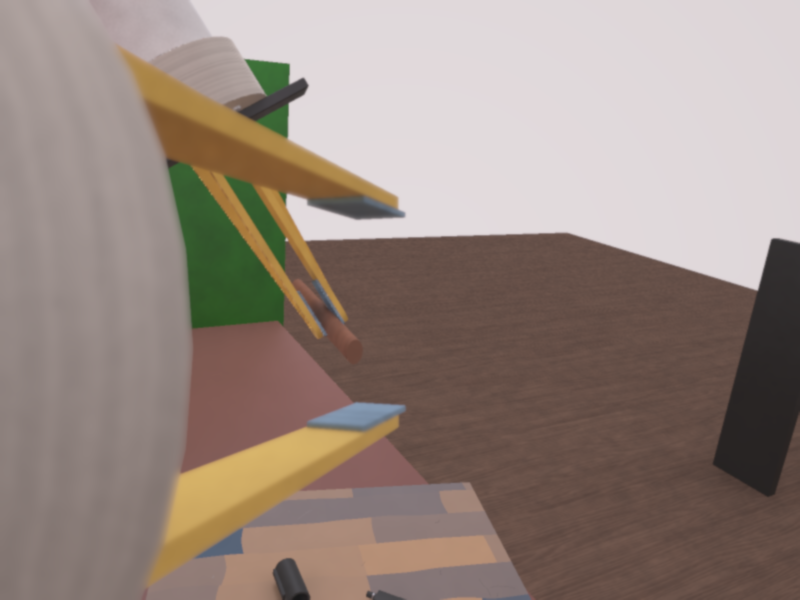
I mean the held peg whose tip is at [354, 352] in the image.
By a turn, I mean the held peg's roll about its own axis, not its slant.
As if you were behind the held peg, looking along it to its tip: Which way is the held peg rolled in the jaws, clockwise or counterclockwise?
counterclockwise
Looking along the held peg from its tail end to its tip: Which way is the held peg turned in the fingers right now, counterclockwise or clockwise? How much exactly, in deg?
counterclockwise, 17°
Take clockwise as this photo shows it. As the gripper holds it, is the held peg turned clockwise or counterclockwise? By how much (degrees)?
clockwise, 17°
